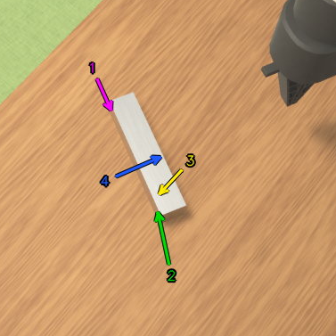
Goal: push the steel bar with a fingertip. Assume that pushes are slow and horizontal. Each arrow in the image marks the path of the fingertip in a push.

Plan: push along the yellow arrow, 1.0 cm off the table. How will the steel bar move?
It slides, and turns clockwise by about 20° (seen from above).
